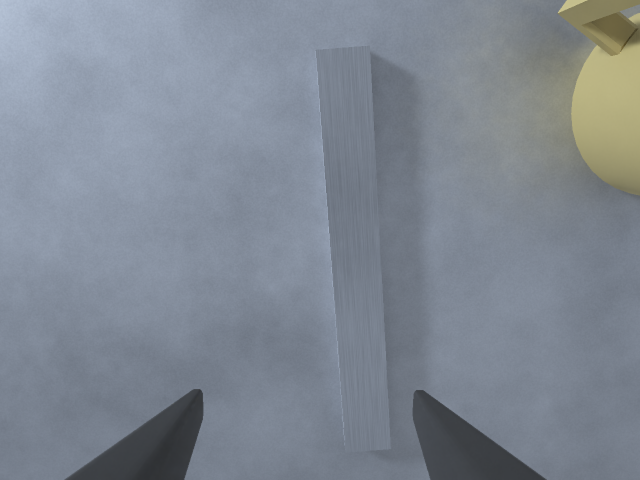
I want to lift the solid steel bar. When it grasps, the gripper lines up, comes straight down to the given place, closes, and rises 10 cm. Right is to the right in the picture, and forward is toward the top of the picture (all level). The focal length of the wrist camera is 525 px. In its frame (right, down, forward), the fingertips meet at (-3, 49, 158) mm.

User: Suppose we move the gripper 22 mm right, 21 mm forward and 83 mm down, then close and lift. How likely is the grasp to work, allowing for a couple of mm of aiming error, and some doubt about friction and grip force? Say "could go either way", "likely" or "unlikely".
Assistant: could go either way
